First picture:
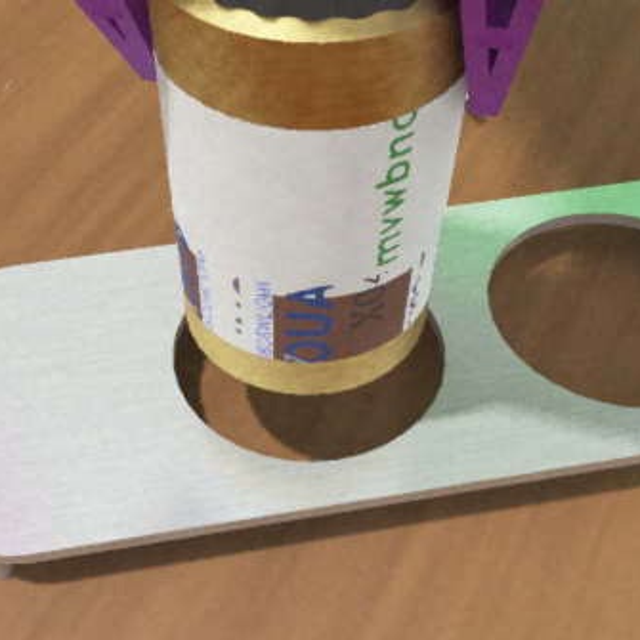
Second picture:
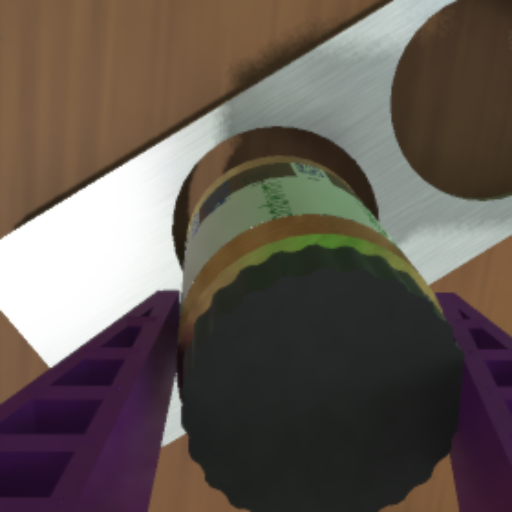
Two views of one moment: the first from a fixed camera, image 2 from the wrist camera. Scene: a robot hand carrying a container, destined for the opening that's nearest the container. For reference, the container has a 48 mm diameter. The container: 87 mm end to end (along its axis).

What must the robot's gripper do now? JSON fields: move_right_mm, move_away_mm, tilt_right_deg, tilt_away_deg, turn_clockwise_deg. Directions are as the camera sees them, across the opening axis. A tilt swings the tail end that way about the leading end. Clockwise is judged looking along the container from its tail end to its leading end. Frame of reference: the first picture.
{"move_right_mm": 0.9, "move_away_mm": 0.0, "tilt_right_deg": 0, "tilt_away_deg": 0, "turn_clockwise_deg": 0}
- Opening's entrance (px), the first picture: (308, 349)
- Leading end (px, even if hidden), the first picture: (305, 306)
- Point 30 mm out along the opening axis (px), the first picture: (312, 243)
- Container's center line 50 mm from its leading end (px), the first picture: (311, 87)
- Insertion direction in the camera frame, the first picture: [0.01, 0.56, 0.83]
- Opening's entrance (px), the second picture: (278, 229)
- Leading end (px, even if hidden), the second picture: (279, 244)
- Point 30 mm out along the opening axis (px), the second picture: (289, 263)
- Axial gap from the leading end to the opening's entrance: 13 mm
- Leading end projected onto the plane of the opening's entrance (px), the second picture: (275, 230)
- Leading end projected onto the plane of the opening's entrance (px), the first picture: (304, 348)
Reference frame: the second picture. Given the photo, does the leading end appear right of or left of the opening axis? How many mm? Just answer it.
Left, 1 mm
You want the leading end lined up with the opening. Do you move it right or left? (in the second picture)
Right
